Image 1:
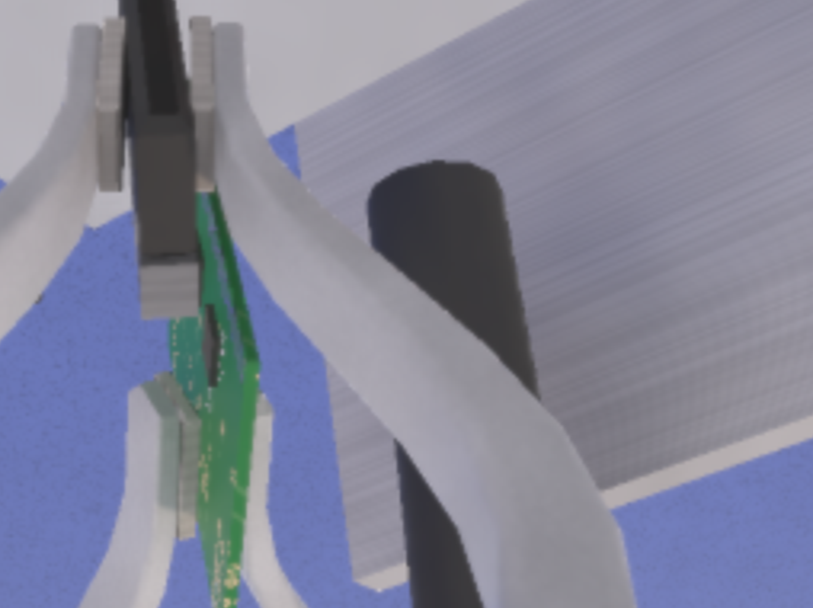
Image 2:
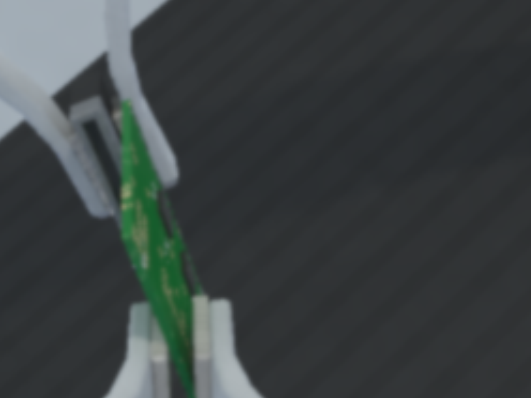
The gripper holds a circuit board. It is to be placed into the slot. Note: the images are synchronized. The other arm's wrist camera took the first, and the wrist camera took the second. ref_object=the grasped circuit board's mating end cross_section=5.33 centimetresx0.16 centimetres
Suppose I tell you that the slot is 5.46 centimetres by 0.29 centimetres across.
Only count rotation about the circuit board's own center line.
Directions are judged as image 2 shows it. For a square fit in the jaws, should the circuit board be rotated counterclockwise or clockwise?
clockwise
